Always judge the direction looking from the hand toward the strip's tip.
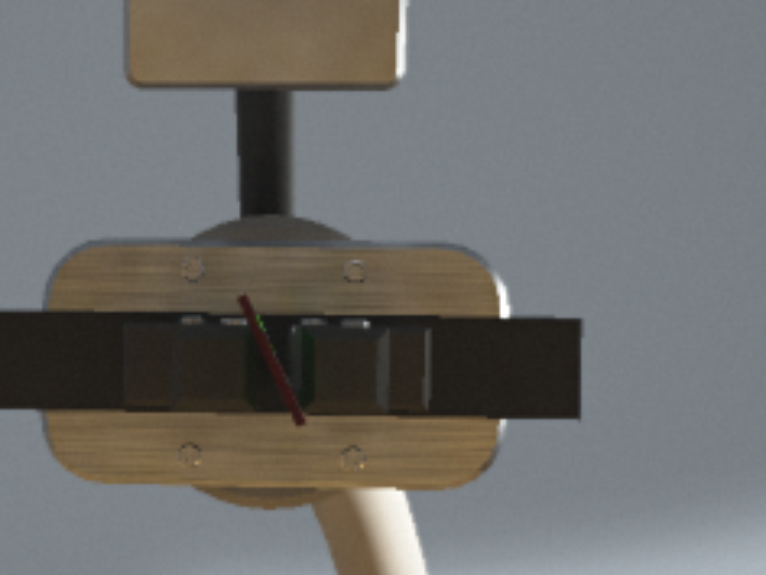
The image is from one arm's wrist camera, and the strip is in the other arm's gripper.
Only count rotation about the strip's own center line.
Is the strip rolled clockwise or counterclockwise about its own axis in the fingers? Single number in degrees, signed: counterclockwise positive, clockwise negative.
-26
